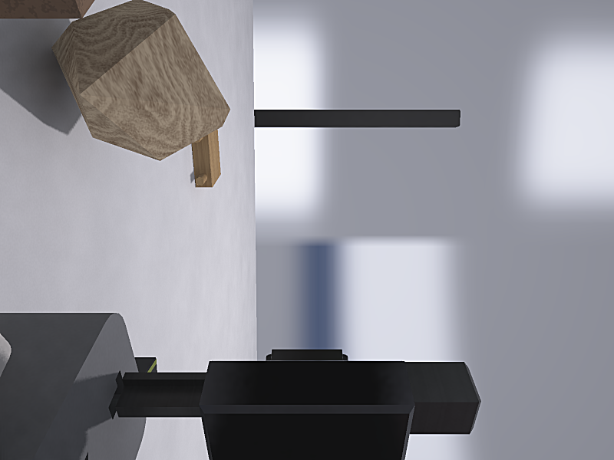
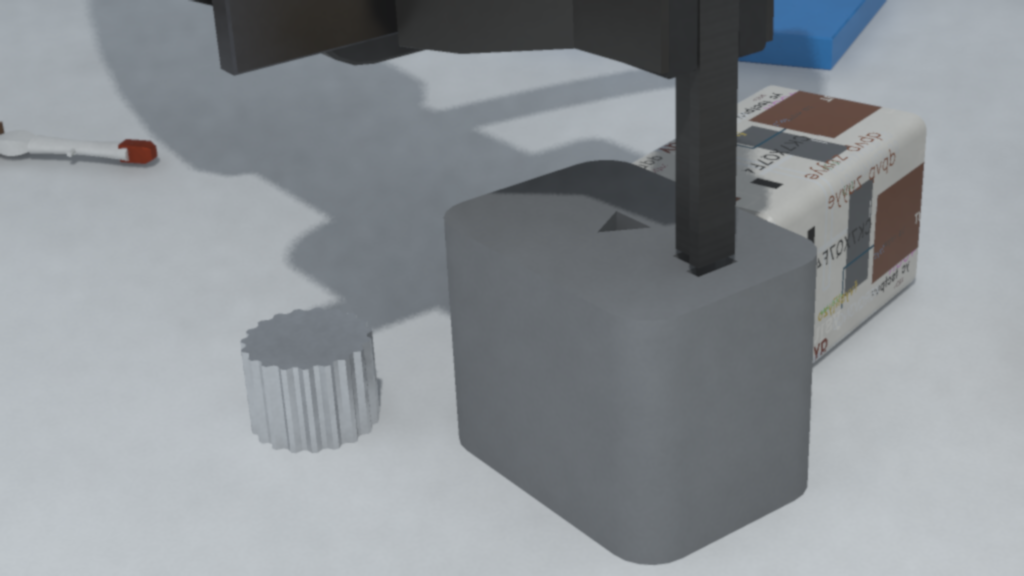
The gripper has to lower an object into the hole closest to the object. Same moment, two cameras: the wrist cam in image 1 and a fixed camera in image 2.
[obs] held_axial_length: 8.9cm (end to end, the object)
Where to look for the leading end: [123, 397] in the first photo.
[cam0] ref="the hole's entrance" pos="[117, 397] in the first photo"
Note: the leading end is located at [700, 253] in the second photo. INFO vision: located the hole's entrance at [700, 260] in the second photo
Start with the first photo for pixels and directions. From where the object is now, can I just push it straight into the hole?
Yes. It's lined up and straight, so slide it straight in.
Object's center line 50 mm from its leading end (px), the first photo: [319, 397]
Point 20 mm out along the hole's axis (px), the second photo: [700, 157]
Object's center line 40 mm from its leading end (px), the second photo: [701, 40]
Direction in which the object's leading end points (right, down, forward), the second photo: [0.05, 0.90, 0.44]
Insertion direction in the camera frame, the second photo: [0.05, 0.90, 0.44]
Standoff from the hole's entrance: 1 mm
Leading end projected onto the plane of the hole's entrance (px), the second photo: [700, 260]
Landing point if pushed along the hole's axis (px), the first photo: [117, 397]
